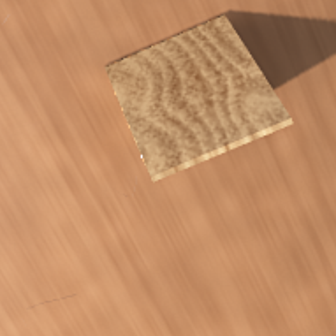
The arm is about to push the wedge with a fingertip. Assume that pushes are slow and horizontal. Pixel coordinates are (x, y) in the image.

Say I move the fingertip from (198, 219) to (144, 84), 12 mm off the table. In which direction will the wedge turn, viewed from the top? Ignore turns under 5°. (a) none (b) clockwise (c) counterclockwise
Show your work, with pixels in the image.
In the image, it goes mostly up.
The center of mass is at (192, 103).
The push's line passes left of the center of mass.
Pushing up, left of the center of mass, turns it clockwise.
Answer: b
